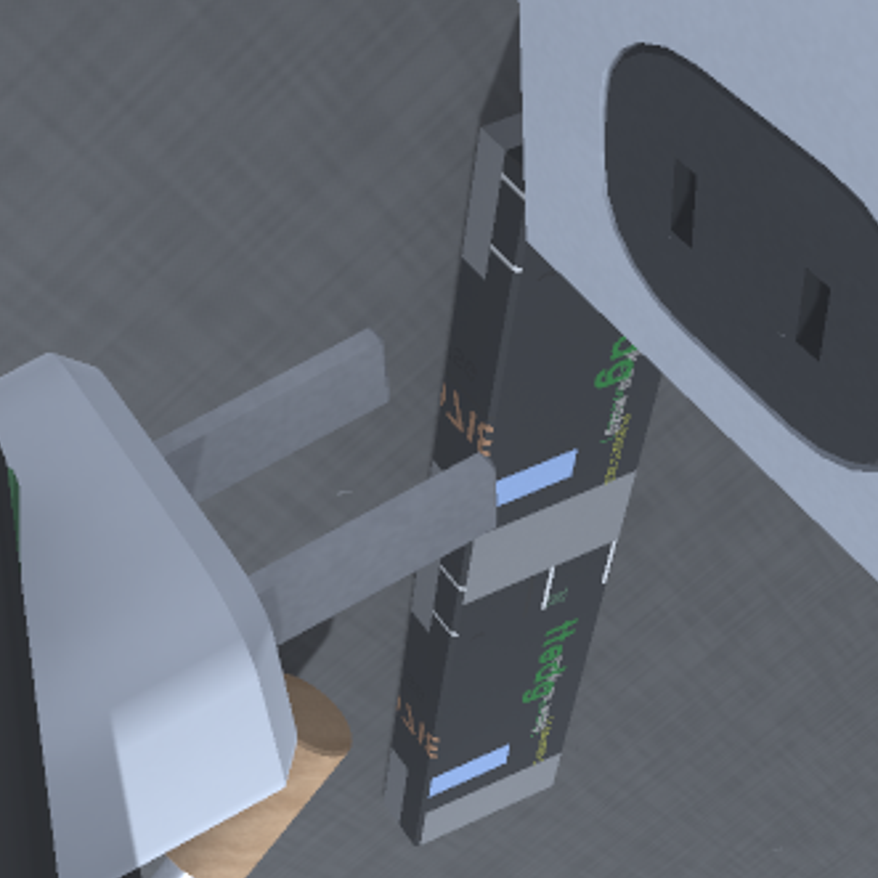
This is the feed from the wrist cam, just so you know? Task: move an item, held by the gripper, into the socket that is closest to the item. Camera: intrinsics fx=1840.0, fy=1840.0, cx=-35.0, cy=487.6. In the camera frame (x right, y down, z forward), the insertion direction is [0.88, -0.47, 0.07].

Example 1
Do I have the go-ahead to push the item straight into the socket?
Yes. It's lined up and straight, so guide it straight in.

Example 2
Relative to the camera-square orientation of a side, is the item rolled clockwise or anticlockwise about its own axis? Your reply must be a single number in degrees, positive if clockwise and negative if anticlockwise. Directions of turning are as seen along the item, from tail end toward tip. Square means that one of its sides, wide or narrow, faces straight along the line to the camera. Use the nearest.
-35
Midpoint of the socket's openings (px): (745, 257)
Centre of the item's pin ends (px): (436, 423)
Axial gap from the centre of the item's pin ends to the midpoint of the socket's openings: 23 mm
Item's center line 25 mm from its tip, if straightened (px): (97, 604)
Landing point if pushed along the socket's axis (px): (745, 257)
